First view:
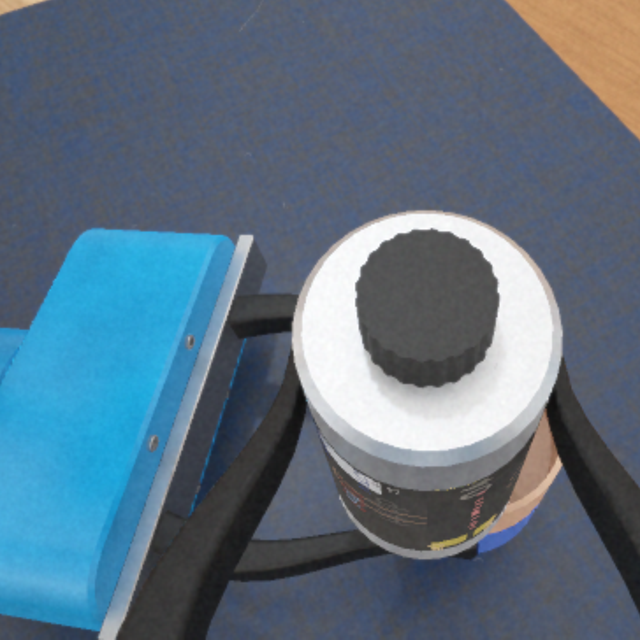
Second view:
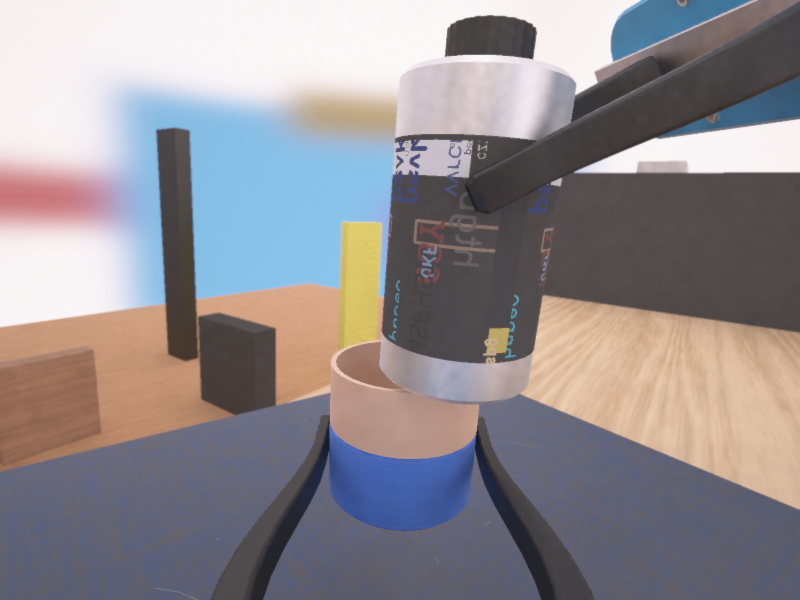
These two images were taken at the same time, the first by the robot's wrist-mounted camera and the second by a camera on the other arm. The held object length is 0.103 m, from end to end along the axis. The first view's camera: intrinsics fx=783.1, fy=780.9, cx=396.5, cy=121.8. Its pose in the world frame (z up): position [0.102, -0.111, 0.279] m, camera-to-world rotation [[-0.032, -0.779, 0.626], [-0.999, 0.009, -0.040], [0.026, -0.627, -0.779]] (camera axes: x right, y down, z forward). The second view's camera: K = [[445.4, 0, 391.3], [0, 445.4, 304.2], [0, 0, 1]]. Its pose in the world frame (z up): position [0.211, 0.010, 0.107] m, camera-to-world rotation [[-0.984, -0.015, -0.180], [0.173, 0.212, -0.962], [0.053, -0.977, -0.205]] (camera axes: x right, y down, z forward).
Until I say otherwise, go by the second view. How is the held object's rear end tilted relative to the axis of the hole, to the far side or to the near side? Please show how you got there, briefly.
If it were straight, the held object would be seen about 69° from end-on
It's seen about 68° from end-on
Its rear end leans 69 - 68 = 1° to the near side, so its leading end points to the far side
Answer: Near side
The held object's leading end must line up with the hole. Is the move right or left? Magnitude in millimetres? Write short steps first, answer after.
Leading end at [452, 372], hole at [406, 362]
Gap along the axis ≈ 1.5 mm
Pushed straight in, it lands at [451, 376]
Its miss has a component of 46.2 px right
Scale that way ≈ 2.85 px/mm
Offset = 46.2 / 2.85 = 16.2 mm
Answer: 16.2 mm left
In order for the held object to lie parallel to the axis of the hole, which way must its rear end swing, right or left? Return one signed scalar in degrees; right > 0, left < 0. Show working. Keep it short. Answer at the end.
Leading end at [452, 372]
50 mm back along its center line: [469, 223]
If it were straight, that would be at [464, 222]
The difference has a component of 4.5 px right
At about 3.25 px/mm, that's 4.5 / 3.25 = 1.4 mm
Its rear end leans asin(1.4 / 50) = 2° that way, so its leading end points left
Answer: -2
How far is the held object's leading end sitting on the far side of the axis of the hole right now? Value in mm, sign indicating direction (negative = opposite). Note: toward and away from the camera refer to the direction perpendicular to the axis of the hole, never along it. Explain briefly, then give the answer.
The second view: leading end at [452, 372], hole at [406, 362]
The first view: leading end at [424, 458], hole at [473, 412]
Let g be the gap along the axis, d the offset away from the second view's camera, and s the offset to the right in the second view
s ≈ 16.2 mm
In the second view it looks -2.6 mm out along the axis: 0.94 g + 0.34 d - 0.02 s = -2.6
In the first view it looks -9.8 mm across the axis (right is positive): 1.0 d + 0.07 s = -9.8
Solving: g = 1.5 mm, d = -10.9 mm
Answer: -10.9
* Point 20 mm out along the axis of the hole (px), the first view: [480, 386]
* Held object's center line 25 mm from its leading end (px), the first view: [424, 430]
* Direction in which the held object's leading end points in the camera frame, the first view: [0.02, 0.62, 0.79]
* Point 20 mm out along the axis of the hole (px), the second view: [409, 308]
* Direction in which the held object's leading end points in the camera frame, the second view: [-0.07, 0.97, 0.25]
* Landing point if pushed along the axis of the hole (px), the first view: [424, 460]
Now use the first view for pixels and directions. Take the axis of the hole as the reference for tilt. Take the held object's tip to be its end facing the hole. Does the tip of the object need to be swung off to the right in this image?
No.
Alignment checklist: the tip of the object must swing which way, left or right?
left
